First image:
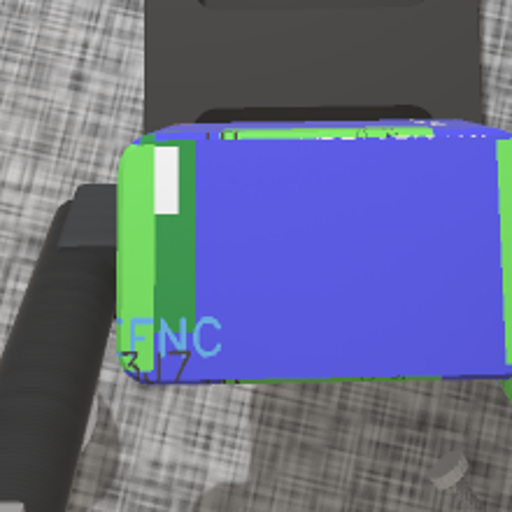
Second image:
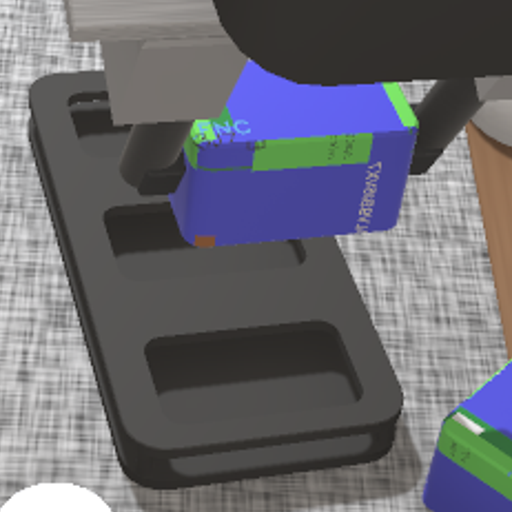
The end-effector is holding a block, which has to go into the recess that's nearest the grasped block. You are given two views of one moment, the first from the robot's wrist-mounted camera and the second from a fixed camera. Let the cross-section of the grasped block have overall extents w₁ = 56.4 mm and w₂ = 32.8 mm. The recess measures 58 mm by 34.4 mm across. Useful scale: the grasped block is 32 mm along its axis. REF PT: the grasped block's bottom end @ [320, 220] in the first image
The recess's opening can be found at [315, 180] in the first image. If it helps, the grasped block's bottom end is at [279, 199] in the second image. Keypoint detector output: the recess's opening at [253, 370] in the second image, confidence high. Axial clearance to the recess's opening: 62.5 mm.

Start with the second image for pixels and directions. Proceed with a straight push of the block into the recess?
Yes. It's lined up and straight, so push it straight in.
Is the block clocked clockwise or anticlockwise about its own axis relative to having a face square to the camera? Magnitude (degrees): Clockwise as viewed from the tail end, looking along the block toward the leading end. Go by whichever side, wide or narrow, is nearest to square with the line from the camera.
anticlockwise, 21.2°
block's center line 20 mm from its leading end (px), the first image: [323, 240]
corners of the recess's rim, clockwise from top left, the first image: [192, 108], [435, 104], [440, 253], [192, 257]
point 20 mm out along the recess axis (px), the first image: [316, 190]
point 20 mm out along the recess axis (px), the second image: [261, 319]
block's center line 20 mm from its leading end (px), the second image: [288, 136]
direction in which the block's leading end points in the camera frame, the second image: [-0.14, 0.68, 0.71]
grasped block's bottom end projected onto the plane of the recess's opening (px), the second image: [252, 370]
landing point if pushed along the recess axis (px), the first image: [314, 179]
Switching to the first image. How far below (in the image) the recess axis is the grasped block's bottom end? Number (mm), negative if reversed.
-0.2
